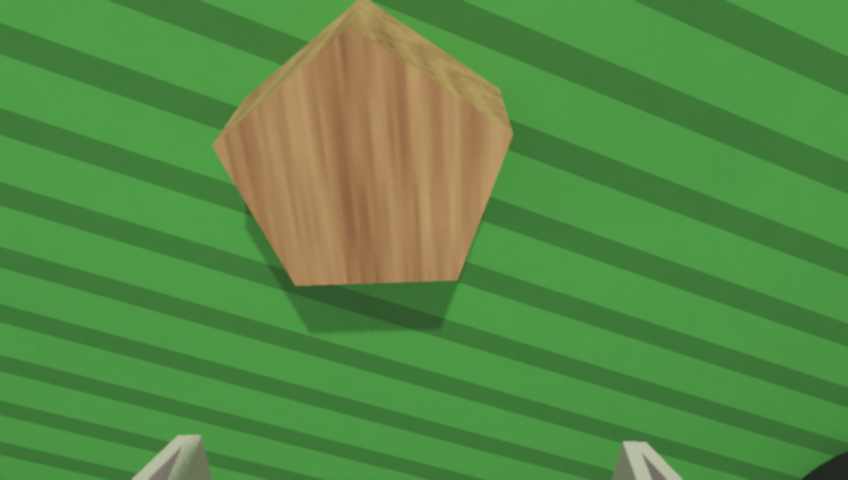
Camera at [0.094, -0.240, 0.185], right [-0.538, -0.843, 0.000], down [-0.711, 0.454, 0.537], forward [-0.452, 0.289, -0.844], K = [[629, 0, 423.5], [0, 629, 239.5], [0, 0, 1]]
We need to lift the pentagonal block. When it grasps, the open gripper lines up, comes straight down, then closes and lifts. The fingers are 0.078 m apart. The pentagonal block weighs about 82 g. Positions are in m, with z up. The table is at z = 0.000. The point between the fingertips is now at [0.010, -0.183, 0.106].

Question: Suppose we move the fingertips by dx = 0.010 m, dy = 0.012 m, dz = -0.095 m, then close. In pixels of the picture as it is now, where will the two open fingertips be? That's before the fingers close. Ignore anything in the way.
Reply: [244, 207] and [490, 211]

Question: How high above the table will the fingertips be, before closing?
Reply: 0.011 m

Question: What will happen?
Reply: It's held firmly, and lifts cleanly.
